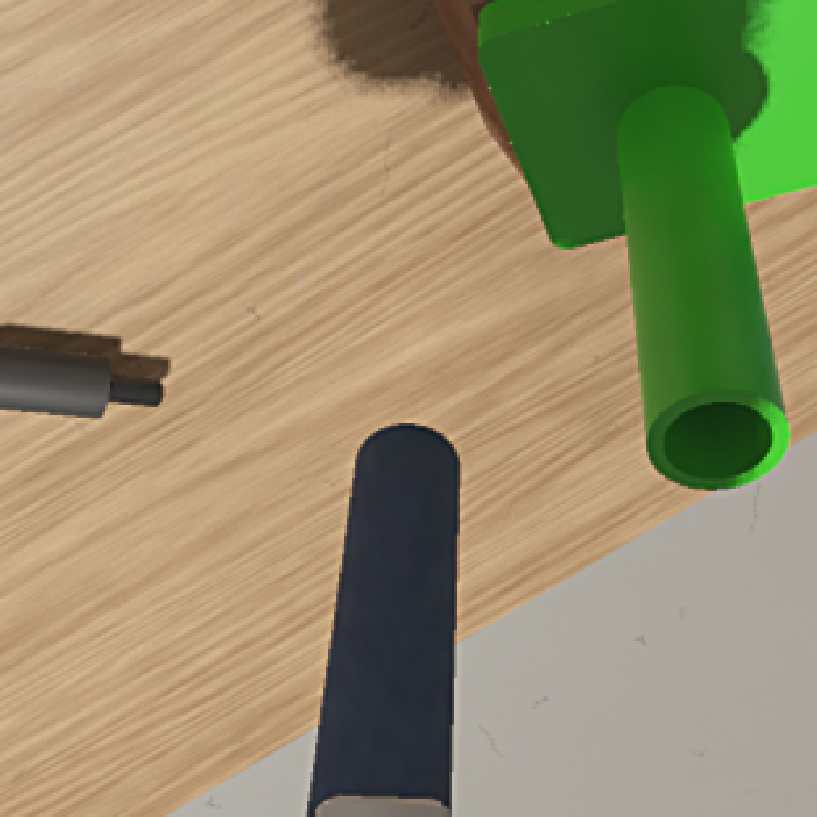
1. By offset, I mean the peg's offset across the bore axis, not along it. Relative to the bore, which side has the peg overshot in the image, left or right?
Left

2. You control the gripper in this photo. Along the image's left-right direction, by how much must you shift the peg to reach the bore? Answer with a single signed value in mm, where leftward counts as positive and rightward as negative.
-38 mm

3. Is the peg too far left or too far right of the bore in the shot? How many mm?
Left, 38 mm

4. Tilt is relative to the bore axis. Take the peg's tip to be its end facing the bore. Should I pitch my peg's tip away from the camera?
No.

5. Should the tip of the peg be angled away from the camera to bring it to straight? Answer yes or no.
no

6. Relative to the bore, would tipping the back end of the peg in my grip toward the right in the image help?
No

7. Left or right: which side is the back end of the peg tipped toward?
Right

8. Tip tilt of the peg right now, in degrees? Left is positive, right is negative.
+2°
